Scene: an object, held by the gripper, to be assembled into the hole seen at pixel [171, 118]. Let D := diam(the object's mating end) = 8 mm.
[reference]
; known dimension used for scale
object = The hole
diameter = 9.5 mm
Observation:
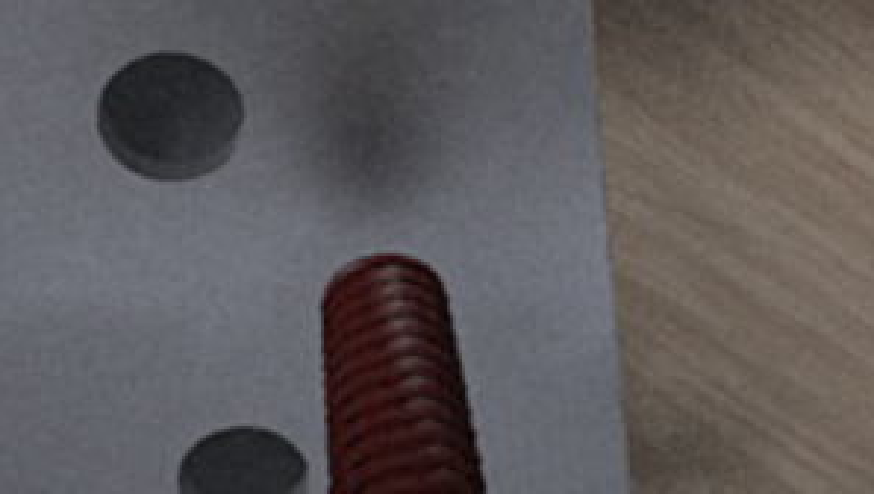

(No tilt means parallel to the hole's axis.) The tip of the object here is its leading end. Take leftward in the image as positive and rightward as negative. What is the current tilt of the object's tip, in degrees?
2°

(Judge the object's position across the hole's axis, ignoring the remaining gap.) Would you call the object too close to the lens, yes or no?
No

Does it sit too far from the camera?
Yes.

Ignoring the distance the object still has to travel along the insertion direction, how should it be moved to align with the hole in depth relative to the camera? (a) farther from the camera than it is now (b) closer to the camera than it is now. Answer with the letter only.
b

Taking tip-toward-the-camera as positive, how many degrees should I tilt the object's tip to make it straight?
-4 degrees

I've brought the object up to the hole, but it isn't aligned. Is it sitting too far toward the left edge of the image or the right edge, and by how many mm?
The right edge, 13.7 mm
